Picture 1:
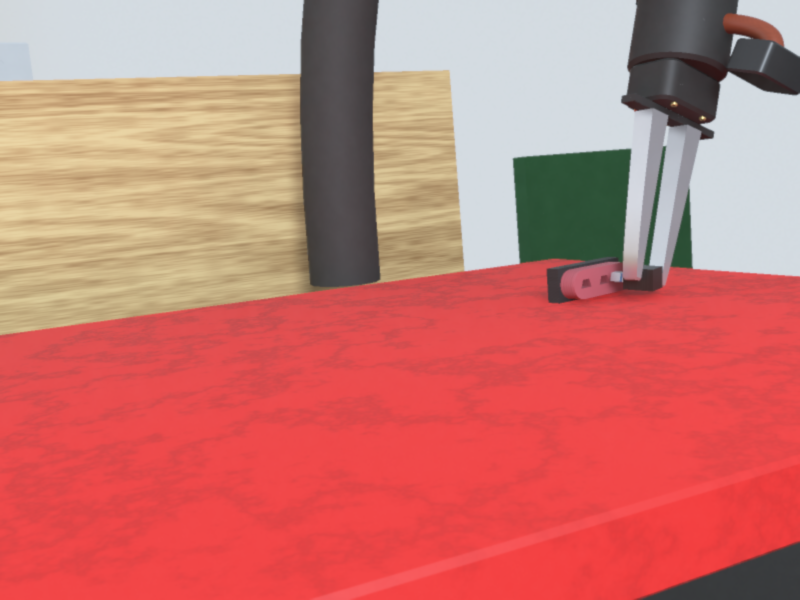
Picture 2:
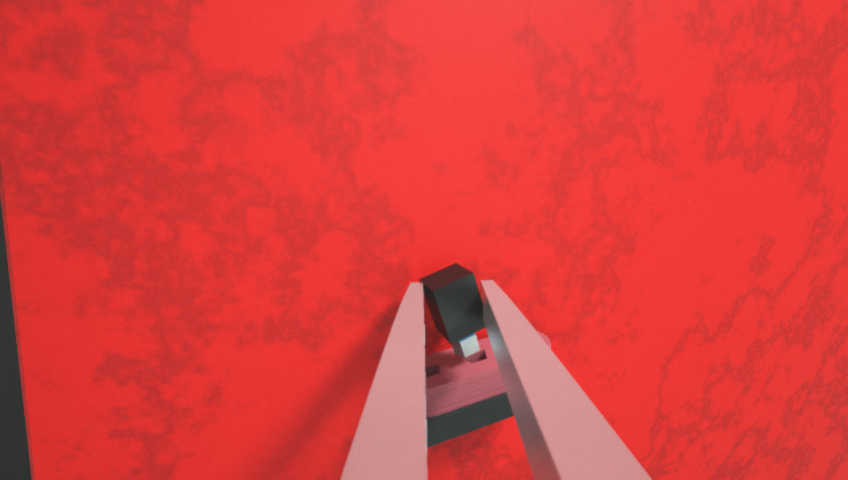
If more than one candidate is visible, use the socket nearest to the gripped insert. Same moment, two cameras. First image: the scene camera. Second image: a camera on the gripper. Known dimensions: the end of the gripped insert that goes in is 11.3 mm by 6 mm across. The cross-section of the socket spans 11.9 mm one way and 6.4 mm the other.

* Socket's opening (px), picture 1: [604, 279]
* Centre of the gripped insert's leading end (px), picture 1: [613, 275]
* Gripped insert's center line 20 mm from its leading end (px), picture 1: [638, 277]
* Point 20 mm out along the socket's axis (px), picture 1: [626, 280]
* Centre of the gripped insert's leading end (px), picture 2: [469, 351]
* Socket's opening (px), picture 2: [475, 357]
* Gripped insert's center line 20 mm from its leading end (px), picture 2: [456, 309]
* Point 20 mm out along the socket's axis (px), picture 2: [472, 314]
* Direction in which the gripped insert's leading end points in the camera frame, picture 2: [0.30, 0.91, 0.28]
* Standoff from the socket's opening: 5.5 mm
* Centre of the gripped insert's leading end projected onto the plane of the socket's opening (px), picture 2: [470, 362]
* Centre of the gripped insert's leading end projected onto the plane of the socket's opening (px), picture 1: [607, 275]
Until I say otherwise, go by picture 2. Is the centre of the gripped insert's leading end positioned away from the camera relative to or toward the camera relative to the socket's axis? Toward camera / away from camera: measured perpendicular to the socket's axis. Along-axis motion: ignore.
Toward
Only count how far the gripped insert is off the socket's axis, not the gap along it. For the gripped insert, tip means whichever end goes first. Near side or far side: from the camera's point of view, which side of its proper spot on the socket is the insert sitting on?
Near side
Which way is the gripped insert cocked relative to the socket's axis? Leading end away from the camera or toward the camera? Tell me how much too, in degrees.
2° away
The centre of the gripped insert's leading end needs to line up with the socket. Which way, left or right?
Right
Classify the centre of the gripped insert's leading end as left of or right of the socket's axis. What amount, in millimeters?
2.4 mm left
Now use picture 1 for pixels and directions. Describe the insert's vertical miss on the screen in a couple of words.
Too far up
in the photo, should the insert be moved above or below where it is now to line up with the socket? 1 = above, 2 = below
2
